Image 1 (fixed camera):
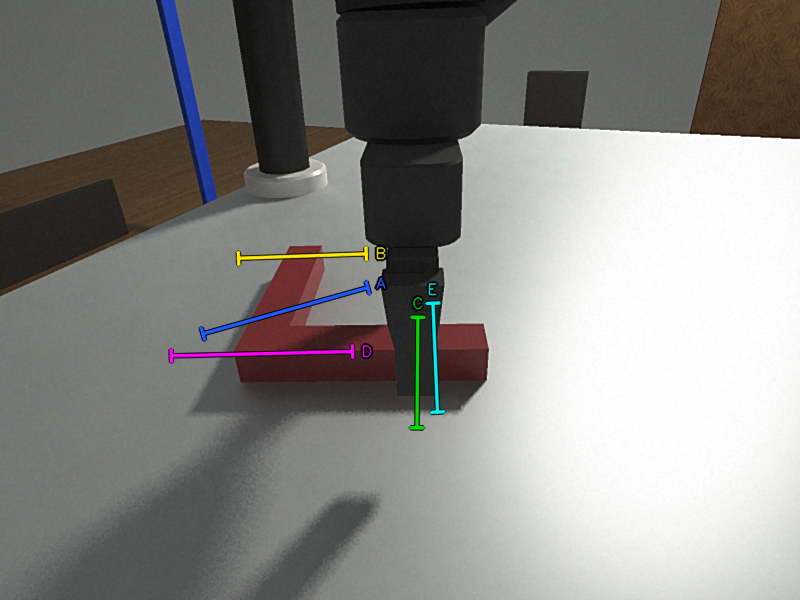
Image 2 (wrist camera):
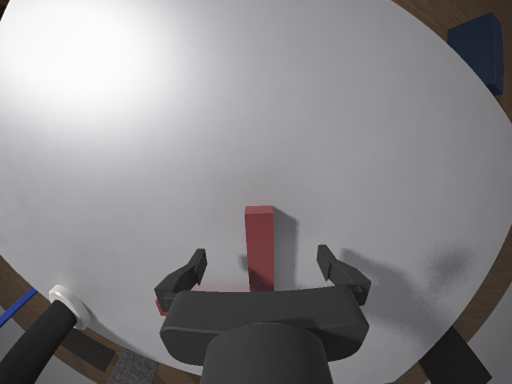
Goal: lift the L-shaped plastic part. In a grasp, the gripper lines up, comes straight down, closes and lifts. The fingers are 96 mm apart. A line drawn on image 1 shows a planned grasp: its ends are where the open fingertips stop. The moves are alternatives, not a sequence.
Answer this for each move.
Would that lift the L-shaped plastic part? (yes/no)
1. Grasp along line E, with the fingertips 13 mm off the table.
yes
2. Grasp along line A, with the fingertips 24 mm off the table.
no
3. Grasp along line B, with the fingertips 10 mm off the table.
yes
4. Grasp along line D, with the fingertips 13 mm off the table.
no
